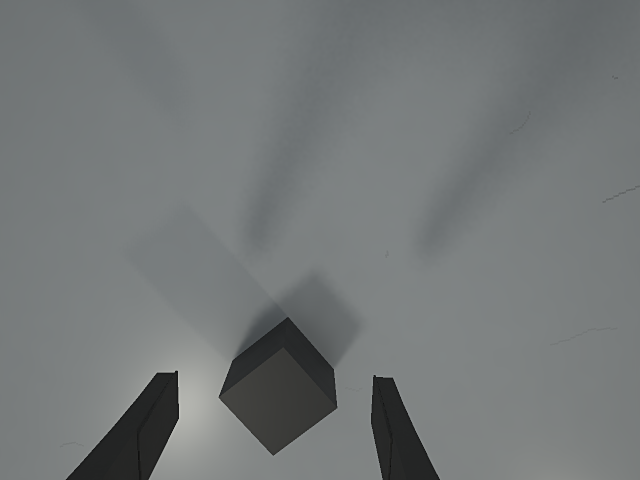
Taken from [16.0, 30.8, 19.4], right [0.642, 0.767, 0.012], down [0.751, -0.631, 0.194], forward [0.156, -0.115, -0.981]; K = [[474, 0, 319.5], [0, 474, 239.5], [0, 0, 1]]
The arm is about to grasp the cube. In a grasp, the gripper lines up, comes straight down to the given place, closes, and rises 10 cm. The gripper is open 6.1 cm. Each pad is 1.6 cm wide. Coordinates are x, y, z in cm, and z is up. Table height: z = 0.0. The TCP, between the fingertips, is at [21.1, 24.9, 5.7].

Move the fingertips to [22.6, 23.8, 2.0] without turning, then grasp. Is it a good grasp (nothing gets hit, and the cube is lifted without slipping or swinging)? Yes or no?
Yes

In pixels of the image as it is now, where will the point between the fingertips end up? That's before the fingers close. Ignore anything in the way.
[286, 390]

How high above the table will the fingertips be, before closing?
2.0 cm
